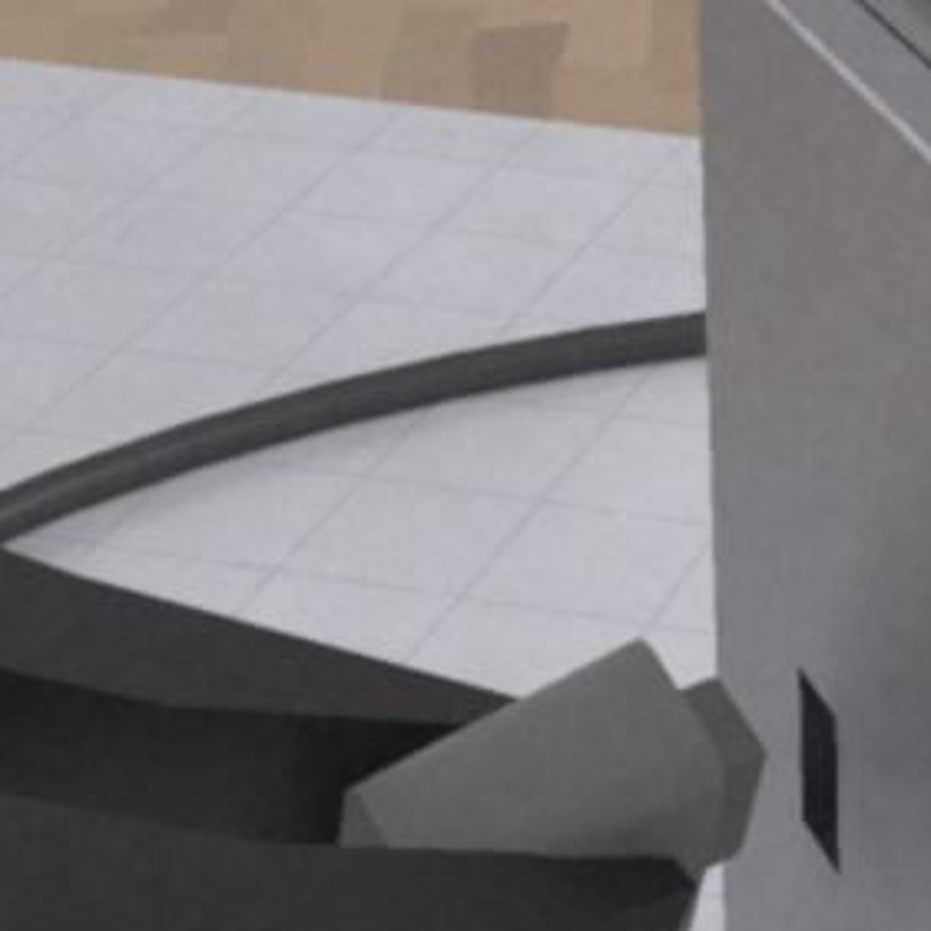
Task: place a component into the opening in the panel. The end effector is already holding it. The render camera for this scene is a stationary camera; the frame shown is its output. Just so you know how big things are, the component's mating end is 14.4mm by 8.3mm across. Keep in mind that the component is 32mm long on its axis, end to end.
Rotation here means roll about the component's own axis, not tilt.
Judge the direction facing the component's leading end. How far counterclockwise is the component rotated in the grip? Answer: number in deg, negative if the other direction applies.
+16
